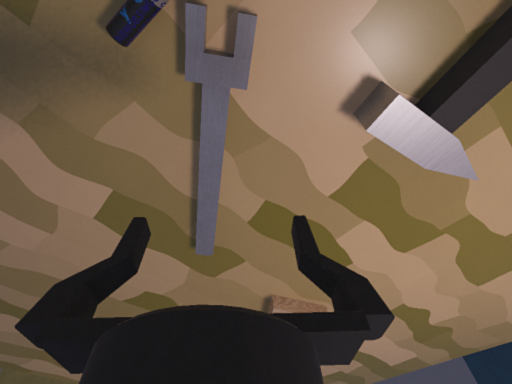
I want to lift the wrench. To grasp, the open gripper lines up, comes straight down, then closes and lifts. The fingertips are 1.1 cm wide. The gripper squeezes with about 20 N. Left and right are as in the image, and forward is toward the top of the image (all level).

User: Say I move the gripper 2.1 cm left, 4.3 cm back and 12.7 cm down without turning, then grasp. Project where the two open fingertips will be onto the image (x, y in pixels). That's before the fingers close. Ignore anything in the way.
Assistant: (176, 155) and (244, 155)

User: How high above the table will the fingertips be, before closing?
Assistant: 0.5 cm

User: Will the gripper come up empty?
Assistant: No
